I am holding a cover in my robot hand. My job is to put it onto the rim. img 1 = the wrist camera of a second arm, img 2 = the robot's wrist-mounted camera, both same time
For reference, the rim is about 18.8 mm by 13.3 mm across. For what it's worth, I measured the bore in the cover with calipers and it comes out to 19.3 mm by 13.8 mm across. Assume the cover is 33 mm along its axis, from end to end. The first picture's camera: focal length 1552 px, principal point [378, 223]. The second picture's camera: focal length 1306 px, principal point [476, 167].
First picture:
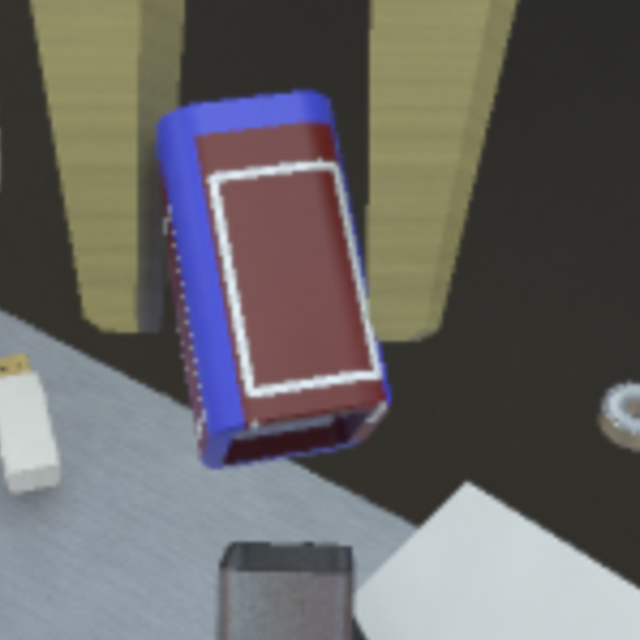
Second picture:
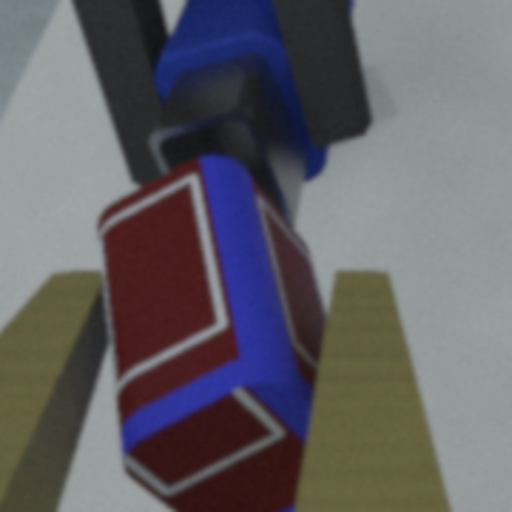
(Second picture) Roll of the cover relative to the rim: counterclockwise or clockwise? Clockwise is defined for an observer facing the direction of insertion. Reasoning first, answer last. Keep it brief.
Across its leading end, its midline runs from [140, 276] to [275, 204]
Matched to the rim, that would run from [134, 269] to [279, 211]
So it's rolled about 9° counterclockwise
Final answer: counterclockwise
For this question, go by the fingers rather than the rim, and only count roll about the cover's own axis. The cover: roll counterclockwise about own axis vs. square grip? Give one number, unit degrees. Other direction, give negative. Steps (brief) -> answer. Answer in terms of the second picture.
Across its leading end, its midline runs from [140, 276] to [275, 204]
Square in the fingers, that would run from [128, 256] to [284, 225]
So it's rolled about 23° counterclockwise
Final answer: 23
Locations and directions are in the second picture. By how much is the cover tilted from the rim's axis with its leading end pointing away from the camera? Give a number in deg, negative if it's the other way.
-4
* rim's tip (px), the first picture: [288, 556]
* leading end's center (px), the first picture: [293, 439]
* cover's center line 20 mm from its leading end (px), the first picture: [260, 256]
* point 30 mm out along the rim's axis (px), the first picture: [298, 265]
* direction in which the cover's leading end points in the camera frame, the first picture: [0.19, 0.94, -0.29]
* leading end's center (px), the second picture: [207, 240]
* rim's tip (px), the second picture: [223, 184]
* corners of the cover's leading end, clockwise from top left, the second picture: [80, 217], [222, 141], [321, 261], [193, 329]
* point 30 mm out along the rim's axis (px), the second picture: [179, 337]
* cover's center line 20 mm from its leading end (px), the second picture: [232, 369]
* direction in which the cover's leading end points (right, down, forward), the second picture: [-0.28, -0.64, 0.71]
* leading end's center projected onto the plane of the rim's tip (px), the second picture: [223, 185]
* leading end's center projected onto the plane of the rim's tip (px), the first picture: [289, 556]
